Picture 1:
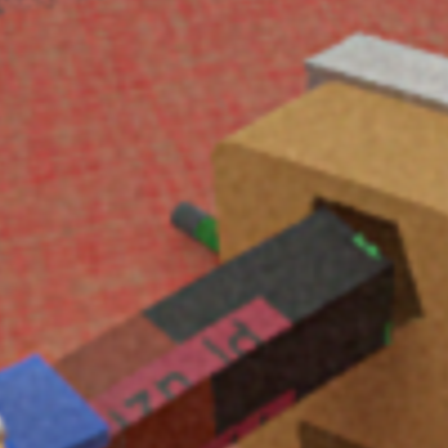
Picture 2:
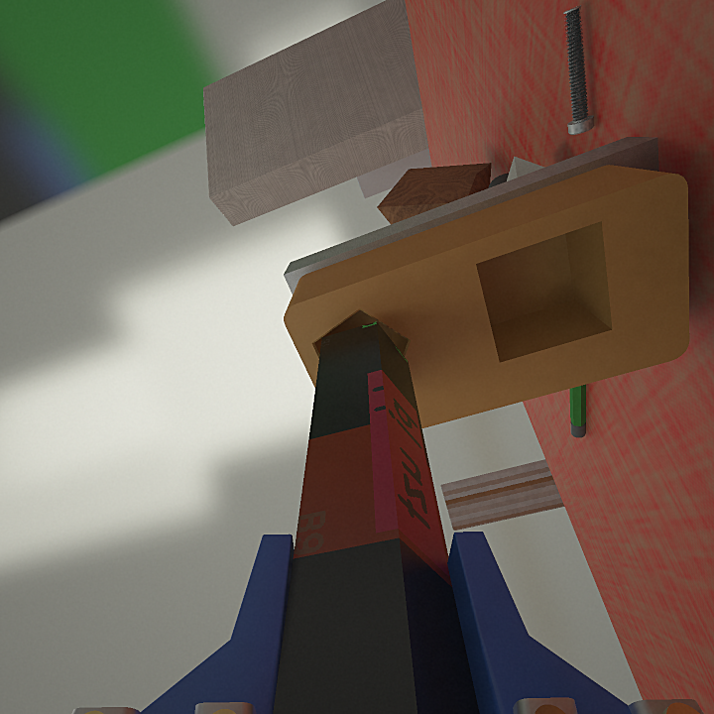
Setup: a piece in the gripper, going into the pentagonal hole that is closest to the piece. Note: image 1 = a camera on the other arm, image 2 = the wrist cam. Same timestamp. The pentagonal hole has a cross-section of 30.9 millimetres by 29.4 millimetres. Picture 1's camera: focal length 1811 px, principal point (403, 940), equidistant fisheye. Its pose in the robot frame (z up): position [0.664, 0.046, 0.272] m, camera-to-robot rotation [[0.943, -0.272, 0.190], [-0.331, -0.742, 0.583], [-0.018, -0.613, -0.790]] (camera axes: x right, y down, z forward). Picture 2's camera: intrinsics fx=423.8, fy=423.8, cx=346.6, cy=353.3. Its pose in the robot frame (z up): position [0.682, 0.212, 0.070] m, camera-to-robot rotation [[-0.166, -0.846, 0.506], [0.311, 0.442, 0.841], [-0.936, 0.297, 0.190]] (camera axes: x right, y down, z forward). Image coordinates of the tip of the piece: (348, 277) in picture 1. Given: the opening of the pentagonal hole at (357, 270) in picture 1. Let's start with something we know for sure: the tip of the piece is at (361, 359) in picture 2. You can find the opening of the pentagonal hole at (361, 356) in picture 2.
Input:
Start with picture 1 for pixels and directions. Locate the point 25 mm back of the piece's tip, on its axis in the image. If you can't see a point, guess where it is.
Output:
(254, 333)
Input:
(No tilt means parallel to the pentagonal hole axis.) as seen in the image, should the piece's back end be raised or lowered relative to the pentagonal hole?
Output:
it should be lowered.
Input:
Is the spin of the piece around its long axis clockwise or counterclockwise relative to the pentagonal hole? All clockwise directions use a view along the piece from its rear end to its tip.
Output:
Clockwise
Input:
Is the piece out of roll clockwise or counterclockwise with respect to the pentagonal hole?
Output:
Clockwise
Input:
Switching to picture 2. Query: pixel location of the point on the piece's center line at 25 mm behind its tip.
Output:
(362, 407)
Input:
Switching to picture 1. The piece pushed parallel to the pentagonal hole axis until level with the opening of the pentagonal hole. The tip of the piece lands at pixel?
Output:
(358, 270)
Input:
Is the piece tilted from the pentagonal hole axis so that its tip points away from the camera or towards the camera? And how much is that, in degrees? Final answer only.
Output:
2° towards
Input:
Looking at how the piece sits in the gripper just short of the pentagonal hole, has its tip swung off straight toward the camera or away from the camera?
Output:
Its tip has swung 2° toward the camera.
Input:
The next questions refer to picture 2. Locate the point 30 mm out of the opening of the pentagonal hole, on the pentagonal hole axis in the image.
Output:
(361, 408)
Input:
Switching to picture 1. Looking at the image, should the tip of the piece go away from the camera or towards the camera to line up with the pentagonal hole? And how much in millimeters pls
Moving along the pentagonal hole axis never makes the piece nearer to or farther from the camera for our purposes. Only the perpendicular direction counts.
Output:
0 mm
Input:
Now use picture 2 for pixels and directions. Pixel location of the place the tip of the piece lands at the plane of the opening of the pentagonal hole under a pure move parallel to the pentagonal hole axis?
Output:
(361, 354)
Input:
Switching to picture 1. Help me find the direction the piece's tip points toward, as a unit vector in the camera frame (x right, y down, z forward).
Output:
[0.66, -0.60, 0.46]
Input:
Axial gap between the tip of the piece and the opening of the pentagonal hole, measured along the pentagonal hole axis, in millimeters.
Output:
3 mm
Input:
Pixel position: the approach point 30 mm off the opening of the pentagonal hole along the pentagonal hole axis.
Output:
(252, 340)
